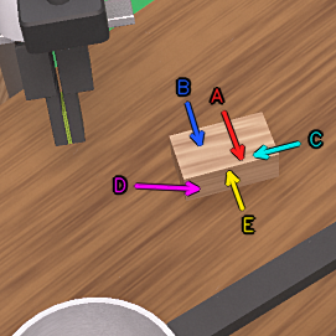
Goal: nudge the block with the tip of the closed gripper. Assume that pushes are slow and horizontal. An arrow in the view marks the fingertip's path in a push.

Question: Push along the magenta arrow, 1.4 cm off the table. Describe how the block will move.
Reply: It slides, and turns counterclockwise by about 10° (seen from above).
